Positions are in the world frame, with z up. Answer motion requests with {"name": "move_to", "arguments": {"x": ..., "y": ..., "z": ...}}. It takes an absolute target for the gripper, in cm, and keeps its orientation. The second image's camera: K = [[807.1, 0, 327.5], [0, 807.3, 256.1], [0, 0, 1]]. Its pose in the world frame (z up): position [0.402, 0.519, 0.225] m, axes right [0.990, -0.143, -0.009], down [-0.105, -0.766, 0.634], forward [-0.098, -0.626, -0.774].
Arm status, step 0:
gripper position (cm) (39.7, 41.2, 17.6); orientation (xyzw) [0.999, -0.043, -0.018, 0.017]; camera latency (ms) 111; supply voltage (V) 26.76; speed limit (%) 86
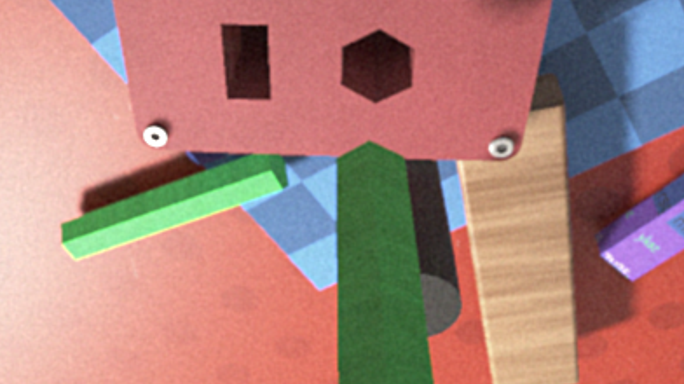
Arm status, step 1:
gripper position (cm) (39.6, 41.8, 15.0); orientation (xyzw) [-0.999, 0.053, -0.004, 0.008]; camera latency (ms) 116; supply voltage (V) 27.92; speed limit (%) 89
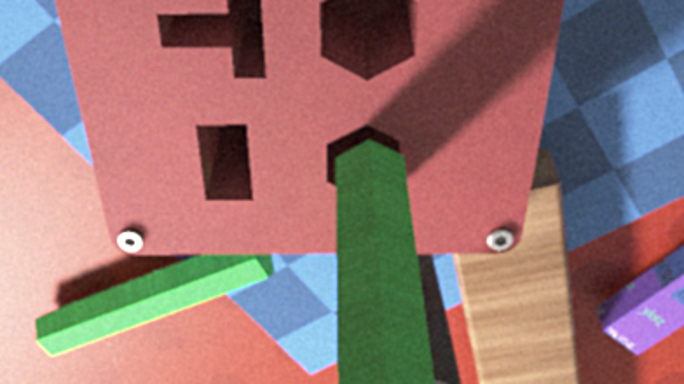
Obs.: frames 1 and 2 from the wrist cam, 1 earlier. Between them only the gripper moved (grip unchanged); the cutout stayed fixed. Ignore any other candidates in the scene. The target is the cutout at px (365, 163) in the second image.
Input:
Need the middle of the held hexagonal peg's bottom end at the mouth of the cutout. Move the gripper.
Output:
{"name": "move_to", "arguments": {"x": 39.5, "y": 42.0, "z": 14.8}}
